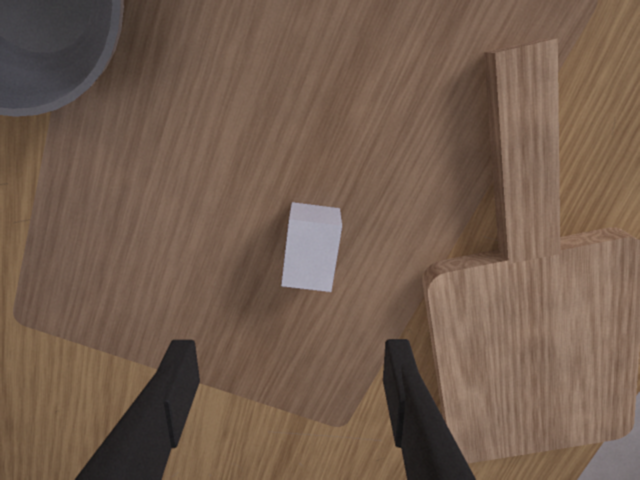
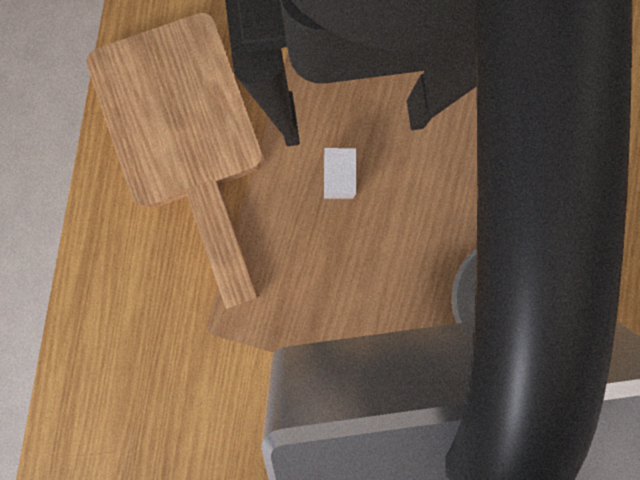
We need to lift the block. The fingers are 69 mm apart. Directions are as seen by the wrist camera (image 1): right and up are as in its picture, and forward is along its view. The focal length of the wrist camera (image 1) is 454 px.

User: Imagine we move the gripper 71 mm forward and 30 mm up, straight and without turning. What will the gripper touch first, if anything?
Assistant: Nothing

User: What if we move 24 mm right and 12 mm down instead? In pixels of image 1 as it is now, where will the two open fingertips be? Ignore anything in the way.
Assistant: [263, 392] and [449, 392]

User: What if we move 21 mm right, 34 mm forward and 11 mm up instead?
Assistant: [266, 316] and [420, 315]
